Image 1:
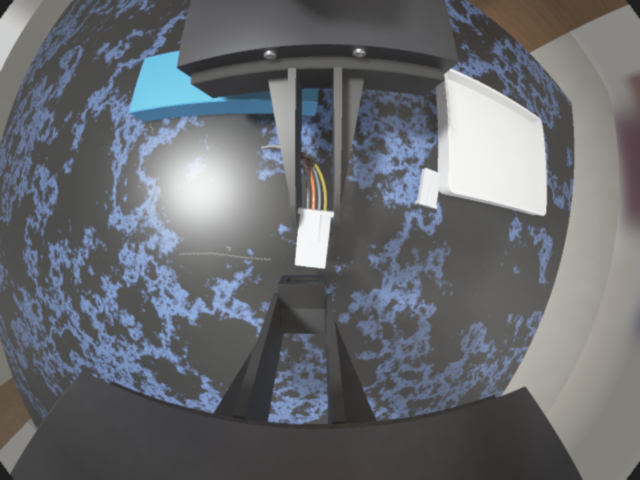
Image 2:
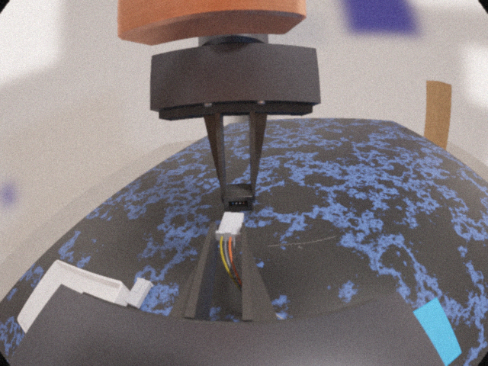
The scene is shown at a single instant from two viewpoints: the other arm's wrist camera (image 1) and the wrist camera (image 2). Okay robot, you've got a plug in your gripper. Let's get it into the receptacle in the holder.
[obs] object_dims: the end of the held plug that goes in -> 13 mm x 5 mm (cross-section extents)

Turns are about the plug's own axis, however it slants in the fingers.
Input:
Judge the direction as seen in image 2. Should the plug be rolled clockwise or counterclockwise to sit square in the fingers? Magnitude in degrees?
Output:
0.0 degrees
